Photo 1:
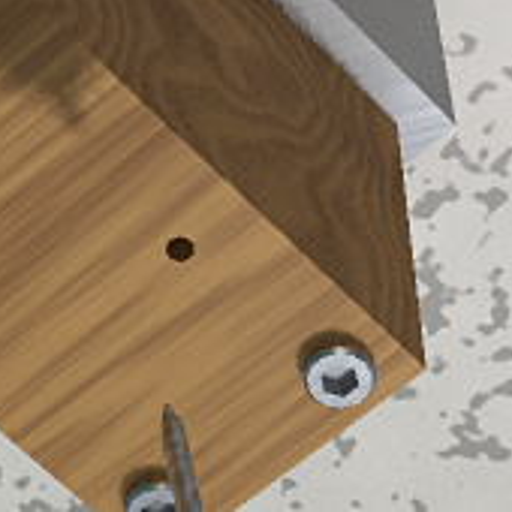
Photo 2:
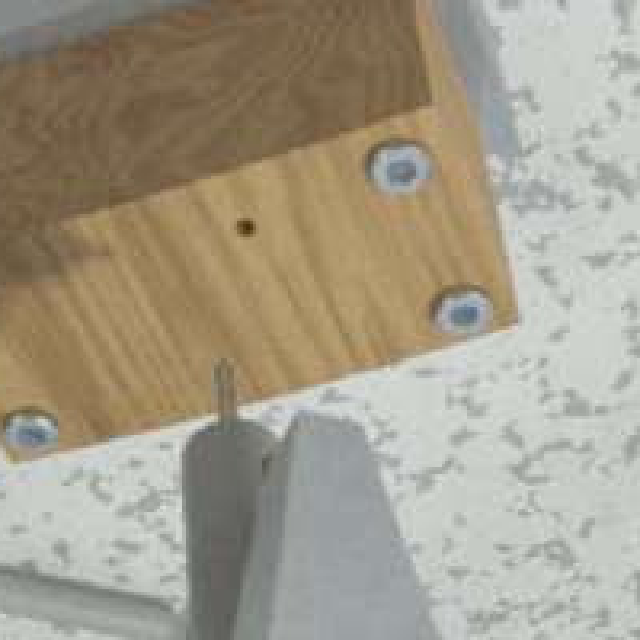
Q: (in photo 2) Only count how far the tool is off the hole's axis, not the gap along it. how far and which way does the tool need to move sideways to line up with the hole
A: 1.9 mm right

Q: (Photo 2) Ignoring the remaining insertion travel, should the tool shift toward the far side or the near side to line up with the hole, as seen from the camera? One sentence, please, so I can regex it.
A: It should shift toward the far side.

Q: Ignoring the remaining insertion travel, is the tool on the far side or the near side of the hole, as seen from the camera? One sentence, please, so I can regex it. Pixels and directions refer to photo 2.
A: It is on the near side.

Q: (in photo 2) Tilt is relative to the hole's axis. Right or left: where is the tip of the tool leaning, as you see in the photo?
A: left

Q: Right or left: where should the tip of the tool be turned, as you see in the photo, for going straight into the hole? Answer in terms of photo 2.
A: right

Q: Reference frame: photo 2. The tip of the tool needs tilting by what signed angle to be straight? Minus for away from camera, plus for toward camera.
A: +11°
